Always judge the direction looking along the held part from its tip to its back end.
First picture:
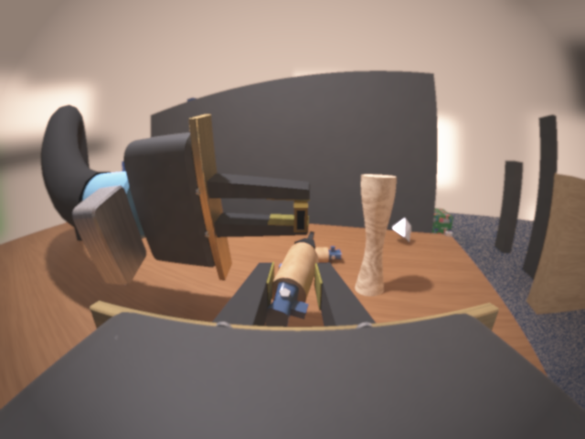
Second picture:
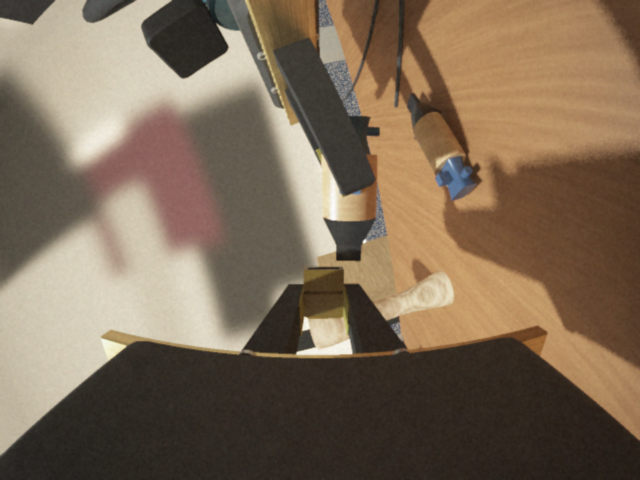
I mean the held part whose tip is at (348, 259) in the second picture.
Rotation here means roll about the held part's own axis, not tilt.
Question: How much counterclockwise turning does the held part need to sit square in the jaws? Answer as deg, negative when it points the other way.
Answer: -5
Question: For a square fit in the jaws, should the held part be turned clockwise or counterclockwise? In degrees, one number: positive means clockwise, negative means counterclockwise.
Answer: 5
